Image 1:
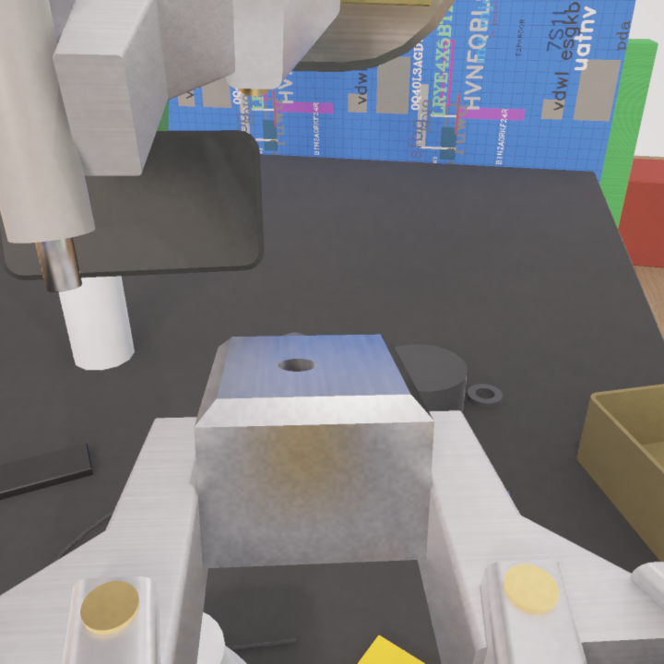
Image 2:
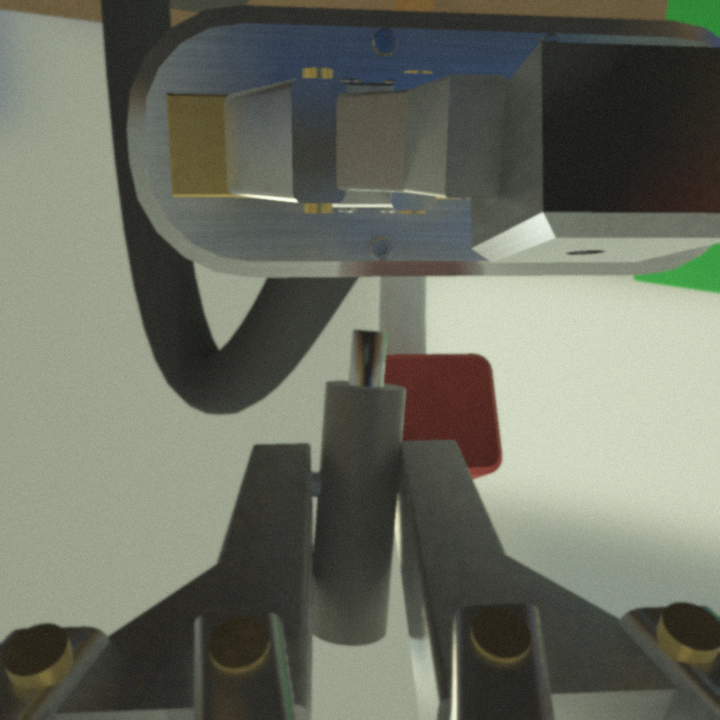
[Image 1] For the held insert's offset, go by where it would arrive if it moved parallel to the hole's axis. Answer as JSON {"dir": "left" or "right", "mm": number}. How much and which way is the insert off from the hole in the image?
{"dir": "left", "mm": 26}
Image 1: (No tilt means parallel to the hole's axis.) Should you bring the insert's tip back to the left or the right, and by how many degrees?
The left, 5.3°
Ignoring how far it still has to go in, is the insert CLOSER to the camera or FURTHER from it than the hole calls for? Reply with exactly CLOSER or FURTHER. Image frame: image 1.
FURTHER
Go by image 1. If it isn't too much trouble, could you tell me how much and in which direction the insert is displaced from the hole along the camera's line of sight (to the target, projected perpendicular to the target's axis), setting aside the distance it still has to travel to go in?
7 mm away from the camera
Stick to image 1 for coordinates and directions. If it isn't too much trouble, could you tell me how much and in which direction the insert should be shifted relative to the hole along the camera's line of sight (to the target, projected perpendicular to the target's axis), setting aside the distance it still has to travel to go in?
7 mm toward the camera
